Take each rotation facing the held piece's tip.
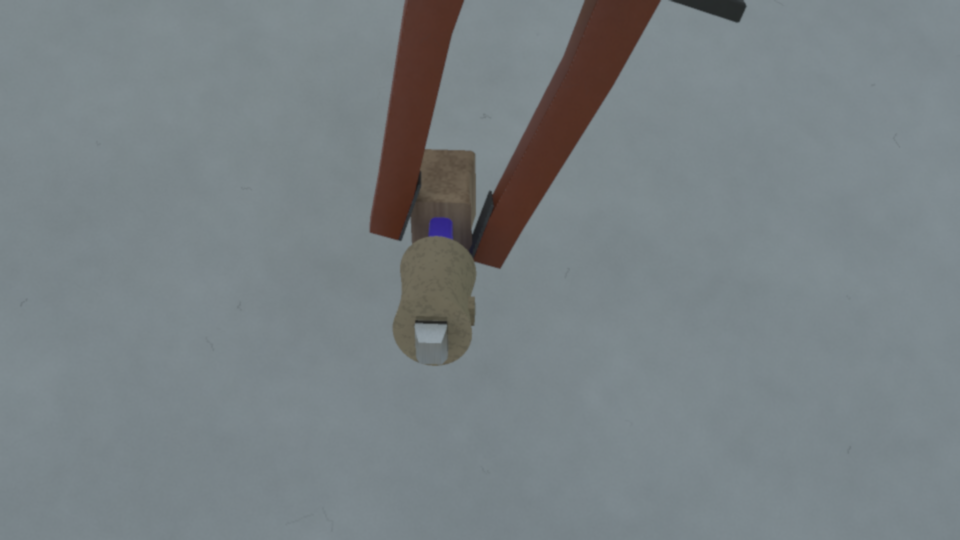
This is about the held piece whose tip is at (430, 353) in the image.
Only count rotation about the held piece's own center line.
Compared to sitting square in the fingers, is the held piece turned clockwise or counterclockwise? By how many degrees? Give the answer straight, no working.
counterclockwise, 19 deg
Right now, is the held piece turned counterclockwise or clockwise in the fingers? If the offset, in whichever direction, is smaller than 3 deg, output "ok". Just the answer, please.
counterclockwise
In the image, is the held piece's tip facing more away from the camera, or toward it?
toward
